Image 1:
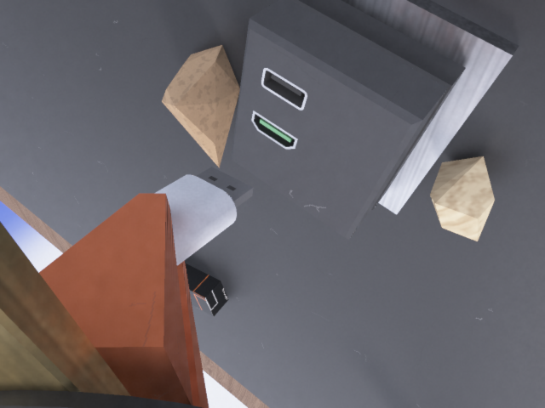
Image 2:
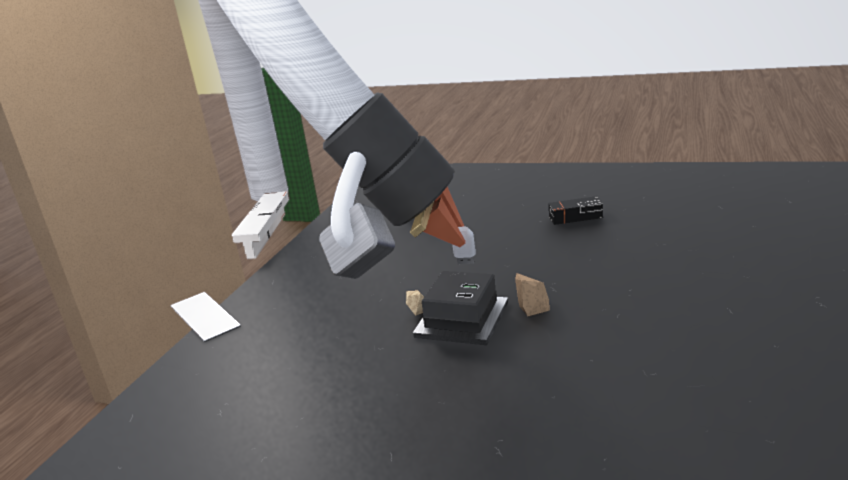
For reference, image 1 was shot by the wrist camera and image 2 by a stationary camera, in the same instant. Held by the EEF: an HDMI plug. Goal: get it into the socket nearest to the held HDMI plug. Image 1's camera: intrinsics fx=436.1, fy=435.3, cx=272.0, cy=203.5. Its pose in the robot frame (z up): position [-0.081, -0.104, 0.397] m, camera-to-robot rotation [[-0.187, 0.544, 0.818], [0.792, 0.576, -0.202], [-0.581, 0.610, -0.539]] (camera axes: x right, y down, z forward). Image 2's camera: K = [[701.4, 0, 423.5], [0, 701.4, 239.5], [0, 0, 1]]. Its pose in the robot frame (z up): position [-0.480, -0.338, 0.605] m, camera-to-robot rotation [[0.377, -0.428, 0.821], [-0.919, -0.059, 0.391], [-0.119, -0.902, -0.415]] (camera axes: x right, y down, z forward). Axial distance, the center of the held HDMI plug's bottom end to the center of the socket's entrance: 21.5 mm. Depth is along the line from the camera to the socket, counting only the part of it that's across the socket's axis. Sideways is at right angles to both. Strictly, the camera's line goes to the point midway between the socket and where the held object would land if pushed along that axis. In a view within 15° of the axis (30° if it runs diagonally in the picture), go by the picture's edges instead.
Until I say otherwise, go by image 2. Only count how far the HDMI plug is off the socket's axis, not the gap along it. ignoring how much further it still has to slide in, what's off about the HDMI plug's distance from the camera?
it's too far
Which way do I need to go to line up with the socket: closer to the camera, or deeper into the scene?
Closer to the camera.
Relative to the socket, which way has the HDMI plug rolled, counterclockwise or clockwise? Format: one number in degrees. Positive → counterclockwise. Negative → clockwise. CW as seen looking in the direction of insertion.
13
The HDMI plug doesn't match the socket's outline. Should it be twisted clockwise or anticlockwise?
clockwise
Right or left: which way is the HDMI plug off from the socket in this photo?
It's off to the left.
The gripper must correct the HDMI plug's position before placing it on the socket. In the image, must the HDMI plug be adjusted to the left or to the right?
To the right
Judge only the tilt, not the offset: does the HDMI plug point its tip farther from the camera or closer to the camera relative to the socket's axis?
Farther
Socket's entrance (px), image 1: (273, 132)
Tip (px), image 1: (232, 183)
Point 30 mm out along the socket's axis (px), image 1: (204, 193)
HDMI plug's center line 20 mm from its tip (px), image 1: (178, 219)
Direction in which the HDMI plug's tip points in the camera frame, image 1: [0.57, -0.45, 0.68]
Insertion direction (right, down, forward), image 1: [0.58, -0.61, 0.54]
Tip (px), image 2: (466, 262)
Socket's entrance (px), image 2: (470, 285)
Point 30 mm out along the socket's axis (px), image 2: (466, 254)
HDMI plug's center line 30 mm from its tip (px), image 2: (462, 234)
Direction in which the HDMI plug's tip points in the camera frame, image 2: [0.15, 0.79, 0.60]
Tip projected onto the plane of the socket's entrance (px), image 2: (468, 284)
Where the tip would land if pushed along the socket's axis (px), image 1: (278, 140)
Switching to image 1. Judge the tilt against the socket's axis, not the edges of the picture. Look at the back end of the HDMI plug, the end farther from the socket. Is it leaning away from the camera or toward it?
Toward it
